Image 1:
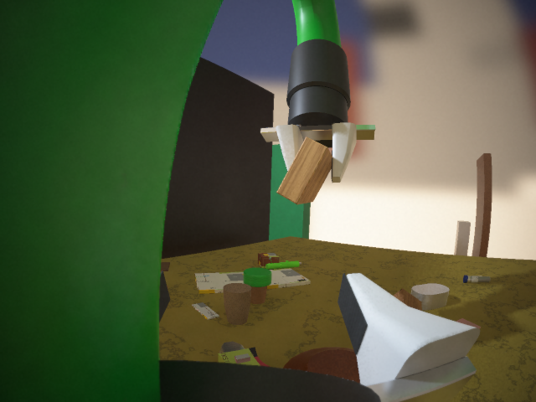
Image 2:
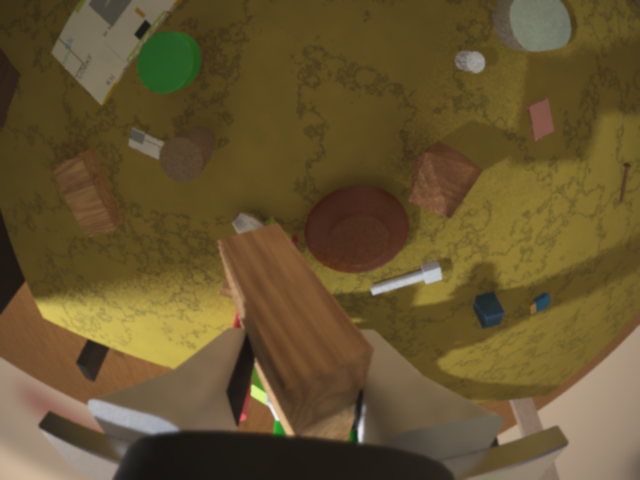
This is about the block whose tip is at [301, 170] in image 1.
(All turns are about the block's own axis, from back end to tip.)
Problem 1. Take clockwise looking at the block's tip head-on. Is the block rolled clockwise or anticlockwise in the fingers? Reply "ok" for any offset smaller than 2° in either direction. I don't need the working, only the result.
clockwise
